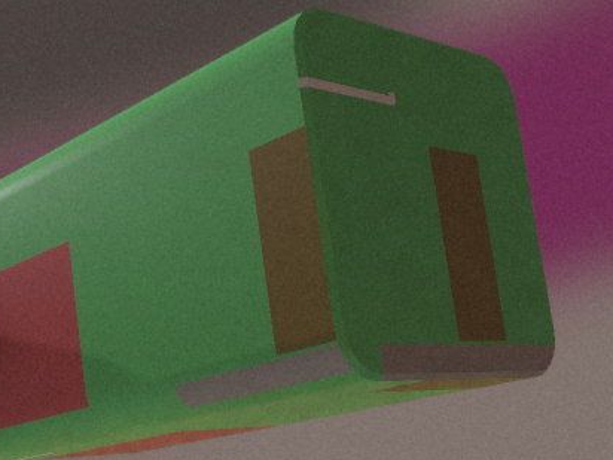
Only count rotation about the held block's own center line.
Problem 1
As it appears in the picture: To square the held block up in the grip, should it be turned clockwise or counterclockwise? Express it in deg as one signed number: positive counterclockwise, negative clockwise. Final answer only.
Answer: 6

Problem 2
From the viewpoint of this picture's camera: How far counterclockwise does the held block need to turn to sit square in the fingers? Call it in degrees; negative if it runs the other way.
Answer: 6

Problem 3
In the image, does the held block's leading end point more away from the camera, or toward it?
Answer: Toward

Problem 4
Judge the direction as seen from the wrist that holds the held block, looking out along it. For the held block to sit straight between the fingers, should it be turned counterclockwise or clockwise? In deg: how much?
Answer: 6° clockwise

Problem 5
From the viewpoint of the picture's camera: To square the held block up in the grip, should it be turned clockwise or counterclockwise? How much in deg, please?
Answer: 6° counterclockwise
